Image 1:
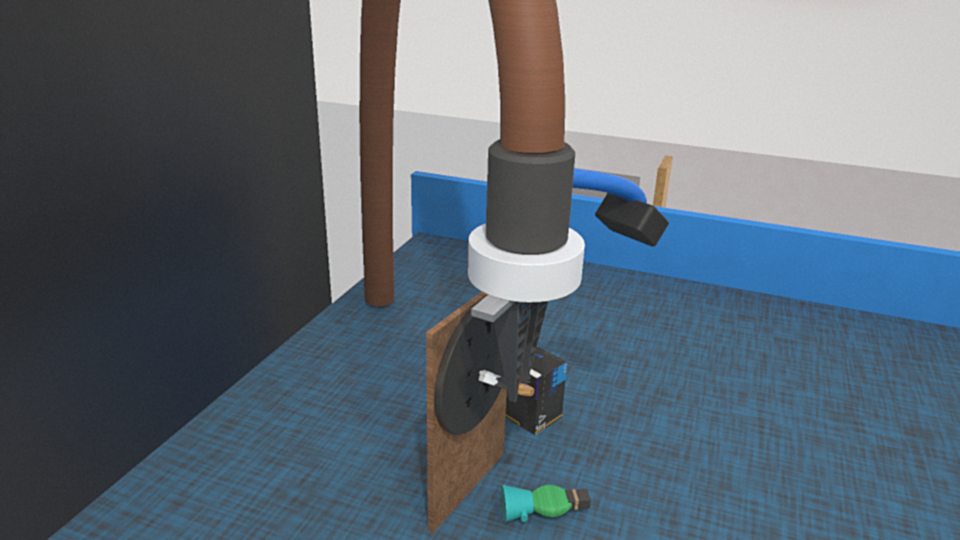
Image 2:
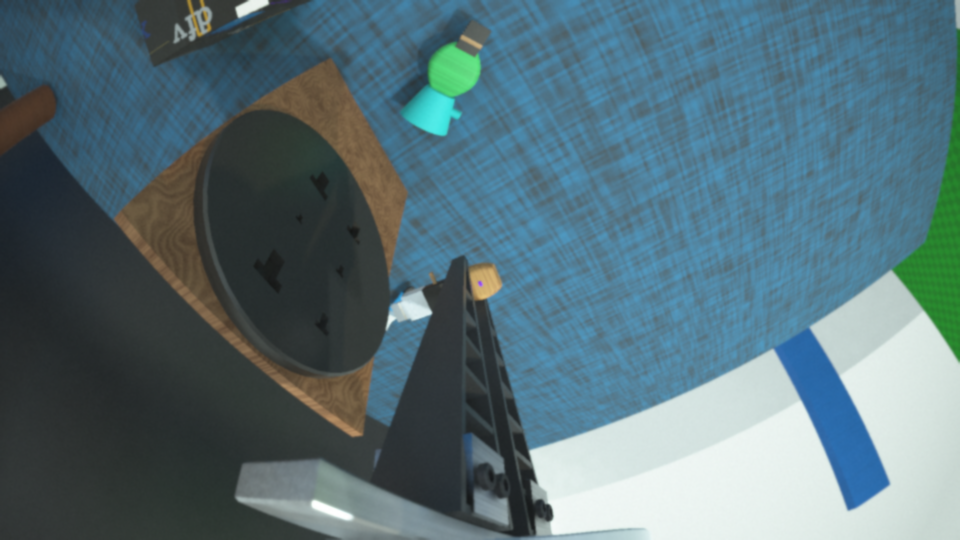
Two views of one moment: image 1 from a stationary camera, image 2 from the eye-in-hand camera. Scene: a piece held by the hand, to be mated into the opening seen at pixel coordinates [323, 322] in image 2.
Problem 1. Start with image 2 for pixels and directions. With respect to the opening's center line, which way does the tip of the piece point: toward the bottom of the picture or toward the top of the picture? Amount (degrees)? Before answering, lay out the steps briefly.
Tip at (397, 310)
30 mm back along its center line: (463, 287)
If it were straight, that would be at (464, 289)
The difference has a component of 2.3 px toward the top of the picture
At about 2.61 px/mm, that's 2.3 / 2.61 = 0.9 mm
Its tail end leans asin(0.9 / 30) = 2° that way, so its tip points toward the bottom of the picture
Final answer: 2 degrees down
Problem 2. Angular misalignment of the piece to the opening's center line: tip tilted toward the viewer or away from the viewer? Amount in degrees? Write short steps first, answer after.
If it were straight, the piece would be seen about 64° from end-on
It's seen about 62° from end-on
Its tail end leans 64 - 62 = 2° toward the viewer, so its tip points away from the viewer
Final answer: 2 degrees away
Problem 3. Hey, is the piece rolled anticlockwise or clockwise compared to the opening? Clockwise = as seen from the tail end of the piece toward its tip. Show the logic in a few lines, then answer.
Across its tip, its midline runs from (393, 302) to (401, 318)
Matched to the opening, that would run from (392, 304) to (402, 316)
So it's rolled about 26° clockwise
Final answer: clockwise
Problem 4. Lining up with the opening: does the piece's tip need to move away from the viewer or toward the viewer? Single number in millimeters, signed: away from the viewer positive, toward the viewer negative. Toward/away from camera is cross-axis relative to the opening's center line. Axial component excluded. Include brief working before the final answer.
Image 2: tip at (397, 310), opening at (323, 322)
Image 1: tip at (480, 375), opening at (469, 342)
Let g be the gap along the axis, d the offset away from image 2's camera, and s the offset downward in image 2
s ≈ 4.4 mm
In image 2 it looks 30.2 mm out along the axis: 0.79 g + 0.61 d - 0.01 s = 30.2
In image 1 it looks 21.1 mm across the axis (down is positive): 1.0 d - 0.08 s = 21.1
Solving: g = 21.7 mm, d = 21.5 mm
Final answer: -21.5
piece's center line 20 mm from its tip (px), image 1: (503, 382)
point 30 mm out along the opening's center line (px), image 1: (501, 354)
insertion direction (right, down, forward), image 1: [-0.85, -0.25, 0.46]
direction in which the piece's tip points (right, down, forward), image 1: [-0.87, -0.23, 0.43]
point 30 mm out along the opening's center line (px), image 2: (388, 301)
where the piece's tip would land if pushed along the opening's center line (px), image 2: (355, 323)
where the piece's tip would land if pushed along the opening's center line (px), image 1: (457, 366)
